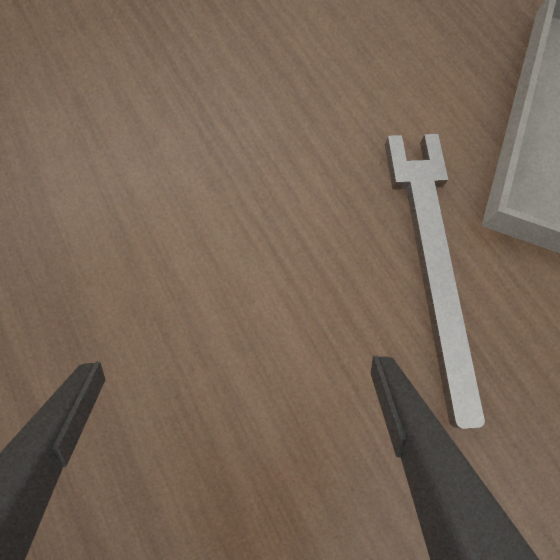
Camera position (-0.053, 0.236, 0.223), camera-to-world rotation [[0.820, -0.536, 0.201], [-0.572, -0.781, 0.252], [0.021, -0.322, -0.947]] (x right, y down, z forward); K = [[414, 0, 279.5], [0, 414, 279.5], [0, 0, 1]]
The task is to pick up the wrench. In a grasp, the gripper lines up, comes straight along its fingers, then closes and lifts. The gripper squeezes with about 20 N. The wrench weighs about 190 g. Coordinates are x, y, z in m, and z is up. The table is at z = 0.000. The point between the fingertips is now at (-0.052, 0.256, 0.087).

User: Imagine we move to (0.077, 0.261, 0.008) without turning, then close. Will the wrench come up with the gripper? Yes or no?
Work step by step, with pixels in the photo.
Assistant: Open fingertips: (358, 246) and (507, 244)
Their height above the table: 0.008 m
Way in: clear.
The fingers overlap it by 0.006 m from their tips.
Width at the pads: 0.014 m
Once gripped, the pads press on it head-on.
Weight: about 190 g
Center of mass: (433, 253)
The pads can hold that.
Answer: Yes

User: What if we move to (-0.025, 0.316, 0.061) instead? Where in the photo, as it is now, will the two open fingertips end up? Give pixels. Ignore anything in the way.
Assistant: (118, 223) and (317, 221)
